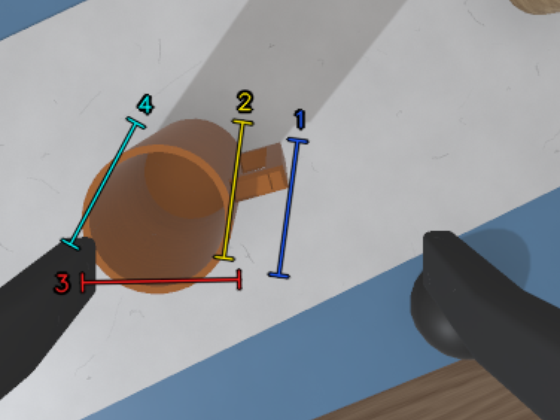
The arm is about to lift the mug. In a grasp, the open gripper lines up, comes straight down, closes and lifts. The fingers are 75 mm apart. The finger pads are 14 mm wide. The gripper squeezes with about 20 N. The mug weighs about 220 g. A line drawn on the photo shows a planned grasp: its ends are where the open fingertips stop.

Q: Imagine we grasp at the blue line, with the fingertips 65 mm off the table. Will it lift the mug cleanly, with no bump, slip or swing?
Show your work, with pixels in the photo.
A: Open fingertips: [278, 275] and [297, 140]
Way in: clear.
The fingers overlap it by 25 mm from their tips.
They only catch its edge, so the first finger pushes it aside.
Answer: No
